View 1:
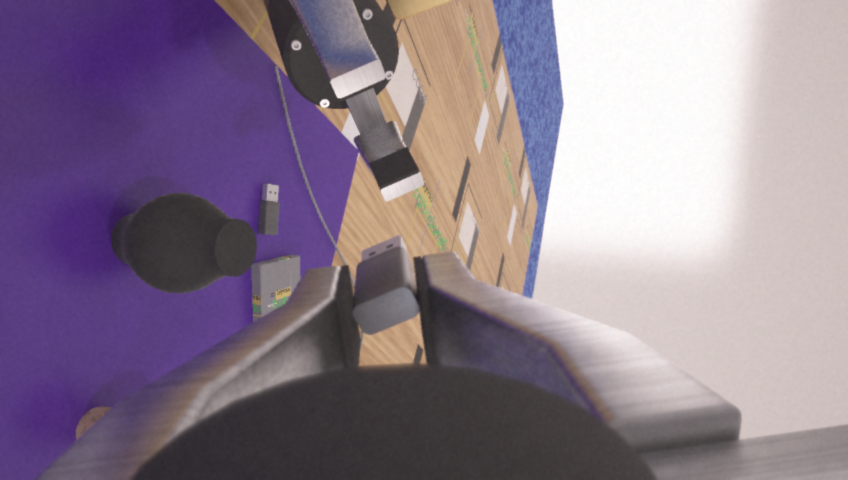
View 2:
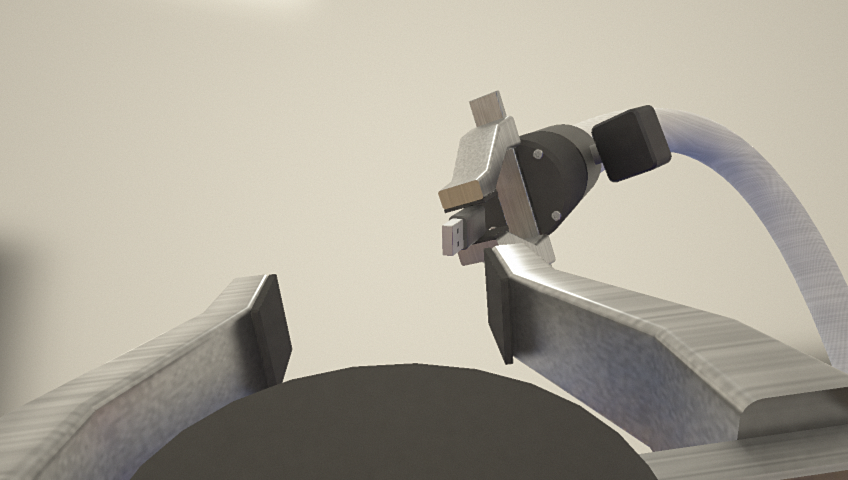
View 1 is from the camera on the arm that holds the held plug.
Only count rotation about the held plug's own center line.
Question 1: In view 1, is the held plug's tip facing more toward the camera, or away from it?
away

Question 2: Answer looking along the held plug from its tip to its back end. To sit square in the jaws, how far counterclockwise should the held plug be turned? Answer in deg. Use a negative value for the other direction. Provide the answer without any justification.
+17

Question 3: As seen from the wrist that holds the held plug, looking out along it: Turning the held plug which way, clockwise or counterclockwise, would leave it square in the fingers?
clockwise

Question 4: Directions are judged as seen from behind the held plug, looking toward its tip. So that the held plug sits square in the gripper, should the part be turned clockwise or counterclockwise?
clockwise

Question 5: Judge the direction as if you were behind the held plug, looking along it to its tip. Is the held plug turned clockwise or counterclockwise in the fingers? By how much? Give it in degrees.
counterclockwise, 17°
